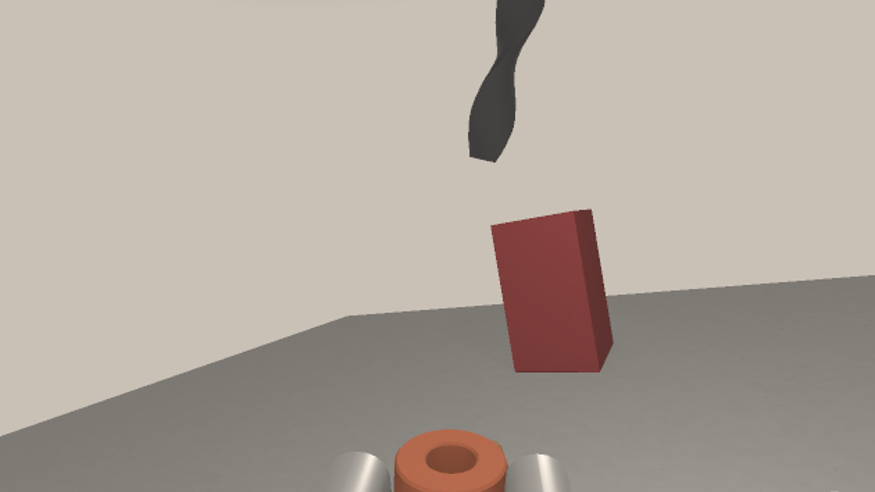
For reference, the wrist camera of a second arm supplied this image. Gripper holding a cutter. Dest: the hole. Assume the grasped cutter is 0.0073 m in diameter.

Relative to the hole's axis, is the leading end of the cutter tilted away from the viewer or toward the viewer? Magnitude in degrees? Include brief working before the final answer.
If it were straight, the cutter would be seen about 98° from end-on
It's seen about 91° from end-on
Its back end leans 98 - 91 = 7° toward the viewer, so its leading end points away from the viewer
Answer: 7 deg away
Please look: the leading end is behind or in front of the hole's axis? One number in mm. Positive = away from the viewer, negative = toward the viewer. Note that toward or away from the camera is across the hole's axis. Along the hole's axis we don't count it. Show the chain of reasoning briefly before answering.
Leading end at (482, 159), hole at (451, 456)
Gap along the axis ≈ 48.9 mm
Pushed straight in, it lands at (471, 450)
Its miss has a component of 6.5 px away from the viewer
Scale that way ≈ 3.39 px/mm
Offset = 6.5 / 3.39 = 1.9 mm
Answer: 1.9
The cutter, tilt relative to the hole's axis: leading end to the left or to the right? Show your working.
Leading end at (482, 159)
20 mm back along its center line: (513, 31)
If it were straight, that would be at (487, 33)
The difference has a component of 25.5 px to the right
At about 6.37 px/mm, that's 25.5 / 6.37 = 4.0 mm
Its back end leans asin(4.0 / 20) = 12° that way, so its leading end points to the left
Answer: Left
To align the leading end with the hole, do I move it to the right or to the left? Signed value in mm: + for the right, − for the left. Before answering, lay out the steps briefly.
Leading end at (482, 159), hole at (451, 456)
Gap along the axis ≈ 48.9 mm
Pushed straight in, it lands at (471, 450)
Its miss has a component of 20.2 px to the right
Scale that way ≈ 5.98 px/mm
Offset = 20.2 / 5.98 = 3.4 mm
Answer: -3.4
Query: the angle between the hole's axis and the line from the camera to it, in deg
59
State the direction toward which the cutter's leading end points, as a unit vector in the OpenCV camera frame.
[-0.23, 0.96, 0.17]
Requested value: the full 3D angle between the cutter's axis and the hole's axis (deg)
13
